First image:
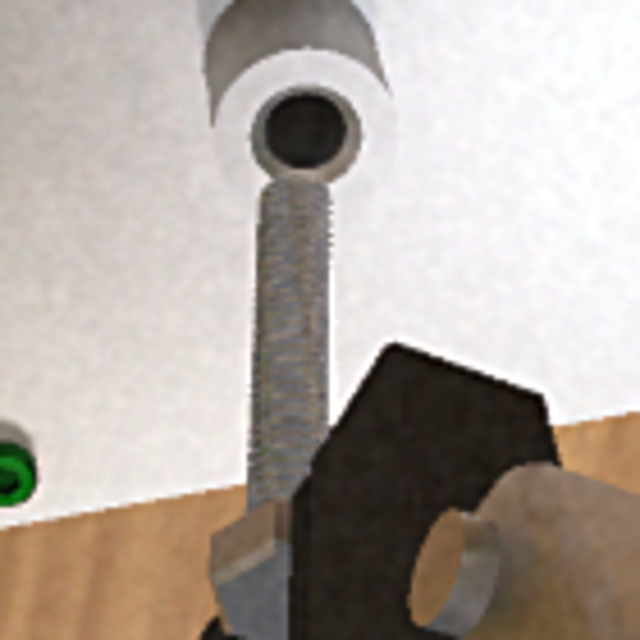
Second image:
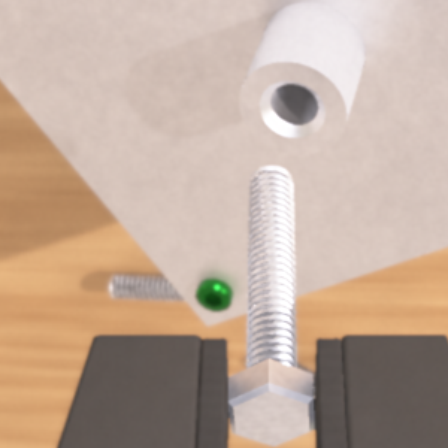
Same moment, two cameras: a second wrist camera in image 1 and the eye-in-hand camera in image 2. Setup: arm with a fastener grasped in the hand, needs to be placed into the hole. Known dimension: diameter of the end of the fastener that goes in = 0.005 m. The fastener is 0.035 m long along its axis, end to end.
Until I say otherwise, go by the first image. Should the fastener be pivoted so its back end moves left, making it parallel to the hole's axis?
No
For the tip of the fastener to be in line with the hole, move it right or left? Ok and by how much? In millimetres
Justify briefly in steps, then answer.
Tip at (295, 201), hole at (306, 137)
Gap along the axis ≈ 11.5 mm
Pushed straight in, it lands at (282, 127)
Its miss has a component of 21.8 px left
Scale that way ≈ 14.57 px/mm
Offset = 21.8 / 14.57 = 1.5 mm
Answer: 1.5 mm right
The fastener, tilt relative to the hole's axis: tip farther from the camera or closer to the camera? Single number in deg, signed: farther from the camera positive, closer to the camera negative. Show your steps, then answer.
If it were straight, the fastener would be seen about 26° from end-on
It's seen about 37° from end-on
Its back end leans 37 - 26 = 11° farther from the camera, so its tip points closer to the camera
Answer: -11
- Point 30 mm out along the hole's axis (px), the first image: (350, 356)
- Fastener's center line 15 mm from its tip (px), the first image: (293, 357)
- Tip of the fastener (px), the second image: (271, 182)
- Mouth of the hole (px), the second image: (292, 109)
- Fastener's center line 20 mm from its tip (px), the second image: (271, 308)
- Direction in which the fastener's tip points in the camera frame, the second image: [-0.04, -0.73, 0.69]
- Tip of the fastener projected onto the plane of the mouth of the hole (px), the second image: (292, 122)
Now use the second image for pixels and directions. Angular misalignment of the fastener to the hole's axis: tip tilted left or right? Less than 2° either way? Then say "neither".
Left
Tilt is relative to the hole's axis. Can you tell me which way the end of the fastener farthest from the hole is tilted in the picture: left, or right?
Right
